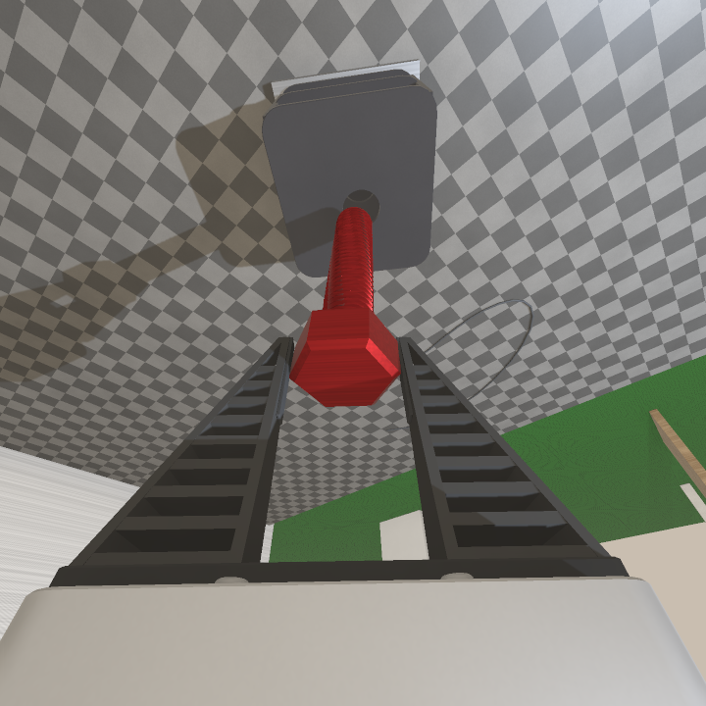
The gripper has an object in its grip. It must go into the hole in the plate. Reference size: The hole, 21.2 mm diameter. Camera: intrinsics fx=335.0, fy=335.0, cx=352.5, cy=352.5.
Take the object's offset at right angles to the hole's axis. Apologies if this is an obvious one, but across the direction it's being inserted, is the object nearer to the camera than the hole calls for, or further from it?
further
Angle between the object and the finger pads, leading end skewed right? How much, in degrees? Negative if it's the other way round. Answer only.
2.9
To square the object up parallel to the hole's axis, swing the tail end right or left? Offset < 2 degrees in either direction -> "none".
right
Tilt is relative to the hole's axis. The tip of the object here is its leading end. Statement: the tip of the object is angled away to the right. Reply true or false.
true
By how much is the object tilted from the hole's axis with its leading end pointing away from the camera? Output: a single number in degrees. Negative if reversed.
0.4
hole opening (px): (361, 209)
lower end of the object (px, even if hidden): (354, 224)
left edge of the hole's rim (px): (343, 210)
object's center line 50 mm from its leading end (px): (350, 273)
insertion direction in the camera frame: [-0.02, -0.71, 0.70]
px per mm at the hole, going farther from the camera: 1.8
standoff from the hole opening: 13.9 mm
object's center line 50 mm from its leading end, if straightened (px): (356, 273)
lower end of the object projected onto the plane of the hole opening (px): (353, 213)
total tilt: 3.0 degrees
